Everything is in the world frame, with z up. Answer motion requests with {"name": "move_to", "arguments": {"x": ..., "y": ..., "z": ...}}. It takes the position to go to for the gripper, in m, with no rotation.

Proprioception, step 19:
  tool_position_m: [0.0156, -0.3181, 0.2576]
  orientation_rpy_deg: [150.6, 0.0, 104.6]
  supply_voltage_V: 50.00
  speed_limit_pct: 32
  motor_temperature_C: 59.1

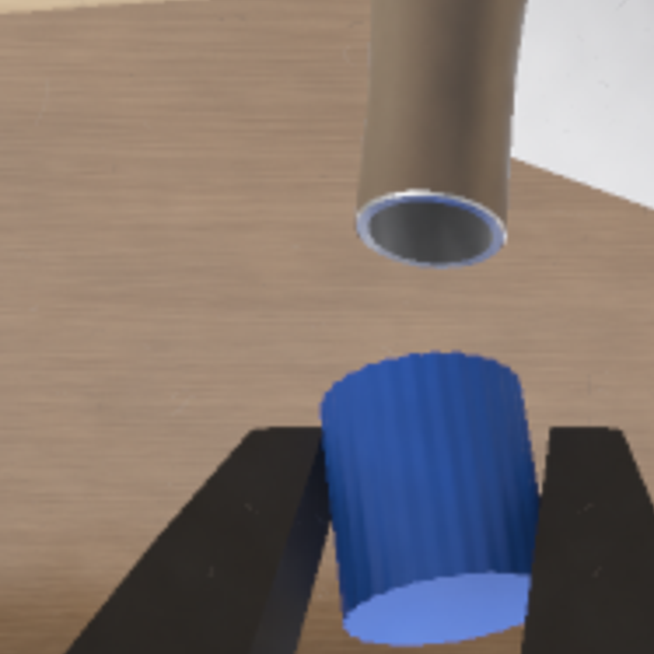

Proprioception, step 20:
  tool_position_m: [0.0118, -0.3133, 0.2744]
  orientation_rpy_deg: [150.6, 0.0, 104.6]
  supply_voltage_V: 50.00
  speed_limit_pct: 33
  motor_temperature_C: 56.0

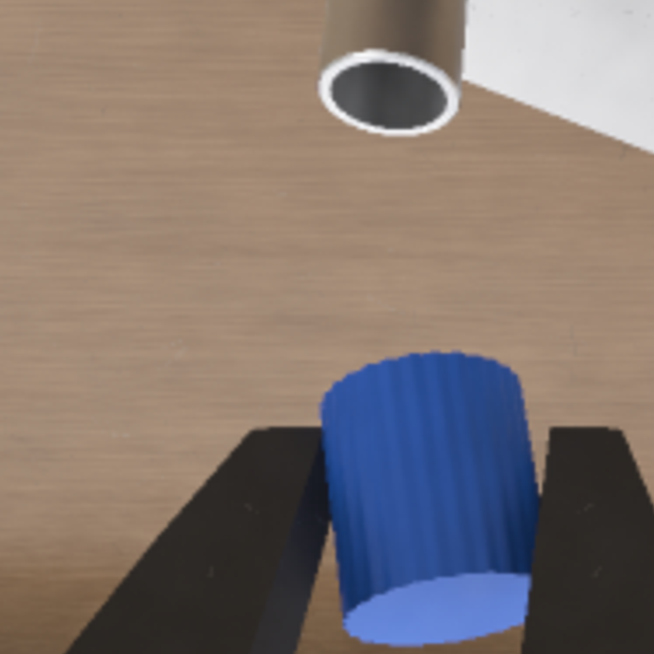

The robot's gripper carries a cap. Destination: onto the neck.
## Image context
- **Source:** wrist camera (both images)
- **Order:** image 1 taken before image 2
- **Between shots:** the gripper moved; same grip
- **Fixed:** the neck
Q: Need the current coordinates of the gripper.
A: [0.0118, -0.3133, 0.2744]

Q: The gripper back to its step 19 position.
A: {"name": "move_to", "arguments": {"x": 0.0156, "y": -0.3181, "z": 0.2576}}

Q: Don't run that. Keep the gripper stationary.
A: {"name": "move_to", "arguments": {"x": 0.0118, "y": -0.3133, "z": 0.2744}}

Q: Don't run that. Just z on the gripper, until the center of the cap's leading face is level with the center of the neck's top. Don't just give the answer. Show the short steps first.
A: Now at [0.0118, -0.3133, 0.2744]
Move by [0.0000, 0.0000, -0.0252]
x: 0.0118 + 0.0000 = 0.0118
y: -0.3133 + 0.0000 = -0.3133
z: 0.2744 - 0.0252 = 0.2492
Answer: {"name": "move_to", "arguments": {"x": 0.0118, "y": -0.3133, "z": 0.2492}}
